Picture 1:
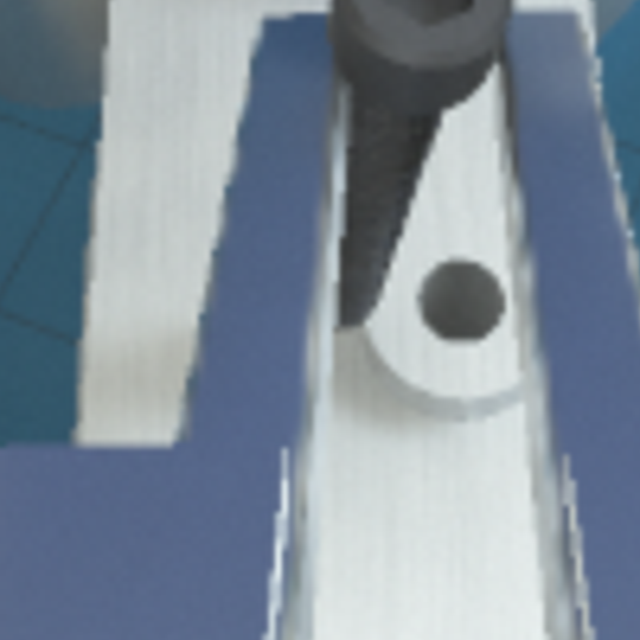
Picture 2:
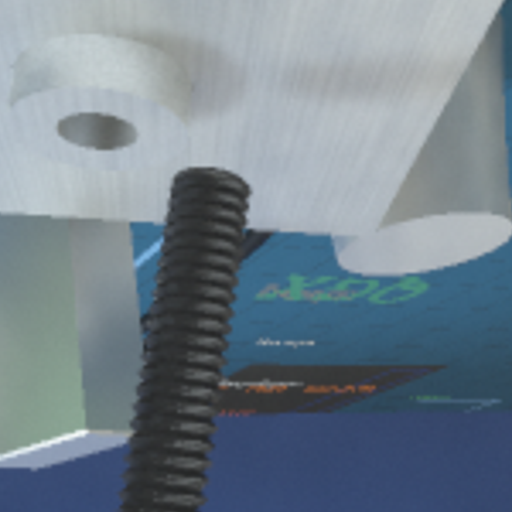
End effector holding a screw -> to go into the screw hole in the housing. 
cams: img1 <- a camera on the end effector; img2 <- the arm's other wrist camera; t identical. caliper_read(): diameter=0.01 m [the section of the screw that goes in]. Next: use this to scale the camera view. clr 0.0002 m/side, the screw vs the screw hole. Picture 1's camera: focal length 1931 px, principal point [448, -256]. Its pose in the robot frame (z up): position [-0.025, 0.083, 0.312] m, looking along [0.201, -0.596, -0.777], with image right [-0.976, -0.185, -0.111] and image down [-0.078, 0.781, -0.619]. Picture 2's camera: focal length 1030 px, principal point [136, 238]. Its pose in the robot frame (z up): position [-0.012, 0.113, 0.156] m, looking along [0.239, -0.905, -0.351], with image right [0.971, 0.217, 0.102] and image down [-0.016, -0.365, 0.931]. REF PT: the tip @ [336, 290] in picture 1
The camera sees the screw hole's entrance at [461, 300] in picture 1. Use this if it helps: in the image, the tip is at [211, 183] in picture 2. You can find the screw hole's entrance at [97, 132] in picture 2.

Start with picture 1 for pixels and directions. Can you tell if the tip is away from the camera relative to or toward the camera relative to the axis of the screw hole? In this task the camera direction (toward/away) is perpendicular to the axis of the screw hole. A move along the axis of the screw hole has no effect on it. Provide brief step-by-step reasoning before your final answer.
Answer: Picture 1: tip at [336, 290], screw hole at [461, 300]
Picture 2: tip at [211, 183], screw hole at [97, 132]
Let g be the gap along the axis, d the offset away from picture 1's camera, and s the offset to the right in picture 1
s ≈ -14.3 mm
In picture 1 it looks -1.6 mm out along the axis: 0.4 g + 0.92 d + 0.07 s = -1.6
In picture 2 it looks 4.7 mm out along the axis: 0.9 g + 0.44 d - 0.02 s = 4.7
Solving: g = 6.6 mm, d = -3.5 mm
Answer: Toward
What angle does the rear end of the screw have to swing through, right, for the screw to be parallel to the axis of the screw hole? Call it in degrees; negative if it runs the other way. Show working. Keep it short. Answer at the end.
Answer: Tip at [336, 290]
50 mm back along its center line: [398, 79]
If it were straight, that would be at [350, 69]
The difference has a component of 49.5 px right
At about 10.8 px/mm, that's 49.5 / 10.8 = 4.6 mm
Its rear end leans asin(4.6 / 50) = 5° that way, so its tip points left
Answer: -5
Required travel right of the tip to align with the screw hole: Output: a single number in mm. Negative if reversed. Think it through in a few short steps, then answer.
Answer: Tip at [336, 290], screw hole at [461, 300]
Gap along the axis ≈ 6.5 mm
Pushed straight in, it lands at [335, 313]
Its miss has a component of 123.6 px left
Scale that way ≈ 8.64 px/mm
Offset = 123.6 / 8.64 = 14.3 mm
Answer: 14.3
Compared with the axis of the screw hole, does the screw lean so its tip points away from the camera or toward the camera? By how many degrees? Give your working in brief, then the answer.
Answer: If it were straight, the screw would be seen about 23° from end-on
It's seen about 23° from end-on
Its rear end leans 23 - 23 = 0°
Answer: 0°
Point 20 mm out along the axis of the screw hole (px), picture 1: [475, 226]
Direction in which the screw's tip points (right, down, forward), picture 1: [-0.16, 0.61, 0.78]
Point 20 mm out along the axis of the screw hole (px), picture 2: [81, 283]
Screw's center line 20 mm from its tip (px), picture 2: [187, 340]
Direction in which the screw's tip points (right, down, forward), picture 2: [0.17, -0.92, 0.36]
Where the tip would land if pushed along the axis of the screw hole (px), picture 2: [214, 135]
